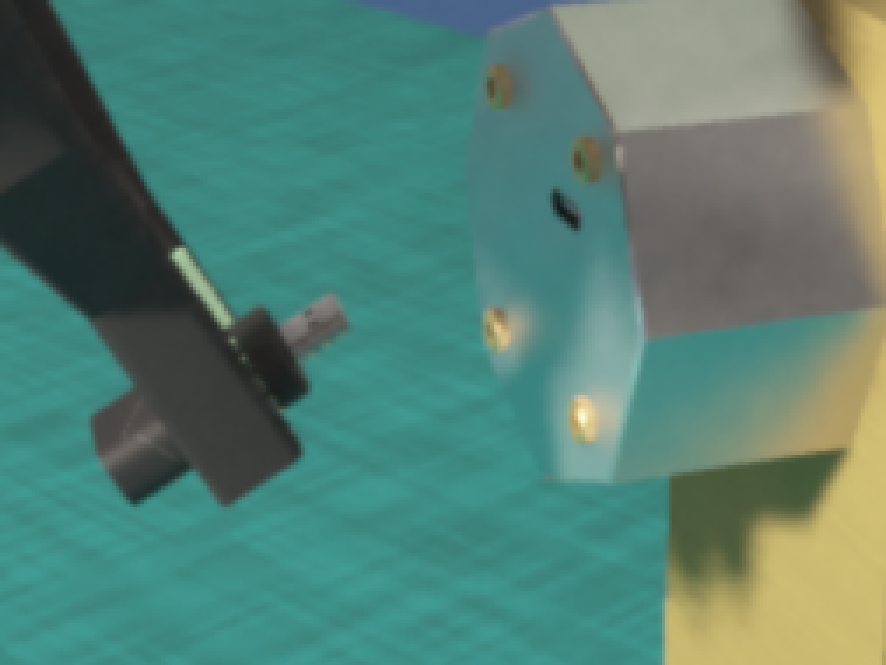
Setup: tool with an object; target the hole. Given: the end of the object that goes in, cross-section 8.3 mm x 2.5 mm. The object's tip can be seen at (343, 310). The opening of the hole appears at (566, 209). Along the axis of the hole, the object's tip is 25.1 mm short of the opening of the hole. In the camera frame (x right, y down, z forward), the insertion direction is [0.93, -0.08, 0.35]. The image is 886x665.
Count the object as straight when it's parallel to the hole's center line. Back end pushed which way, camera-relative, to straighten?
Toward the camera.
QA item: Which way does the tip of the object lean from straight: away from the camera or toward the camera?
The tip leans 17° toward the camera.
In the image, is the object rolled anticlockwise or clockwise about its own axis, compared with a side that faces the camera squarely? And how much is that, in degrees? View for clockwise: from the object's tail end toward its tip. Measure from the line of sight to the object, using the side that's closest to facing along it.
21 degrees clockwise
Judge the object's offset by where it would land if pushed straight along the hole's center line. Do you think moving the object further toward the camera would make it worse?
No
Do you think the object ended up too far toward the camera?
No
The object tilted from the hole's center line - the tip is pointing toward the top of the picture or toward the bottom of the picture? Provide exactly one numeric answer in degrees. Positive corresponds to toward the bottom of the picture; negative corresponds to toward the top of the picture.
-26
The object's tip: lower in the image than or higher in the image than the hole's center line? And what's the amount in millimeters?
8 mm lower
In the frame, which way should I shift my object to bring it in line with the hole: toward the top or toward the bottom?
top
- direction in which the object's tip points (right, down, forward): [0.84, -0.54, 0.09]
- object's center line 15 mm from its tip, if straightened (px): (204, 328)
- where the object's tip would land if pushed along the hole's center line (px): (563, 282)
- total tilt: 31 degrees
